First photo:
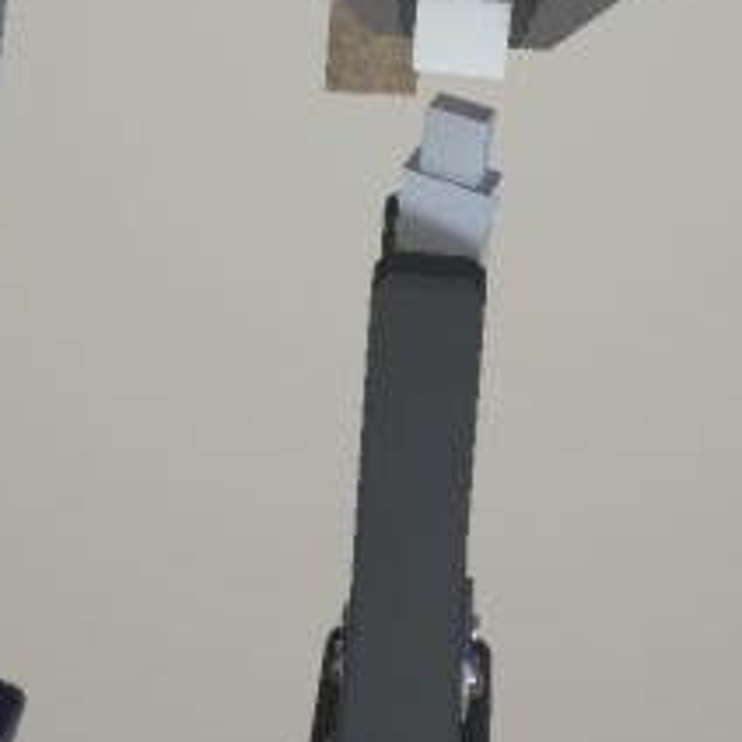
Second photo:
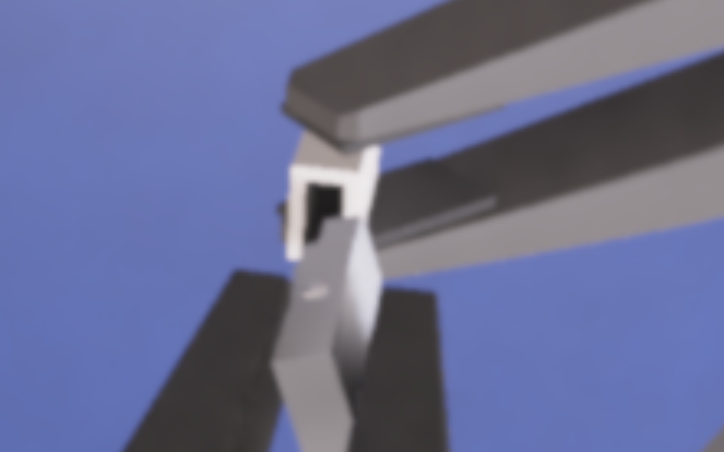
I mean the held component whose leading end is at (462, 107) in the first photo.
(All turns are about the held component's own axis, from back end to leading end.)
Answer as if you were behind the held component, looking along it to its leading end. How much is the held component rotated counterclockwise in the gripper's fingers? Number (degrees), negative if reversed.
+17.9
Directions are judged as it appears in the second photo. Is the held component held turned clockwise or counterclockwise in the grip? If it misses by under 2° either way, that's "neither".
counterclockwise
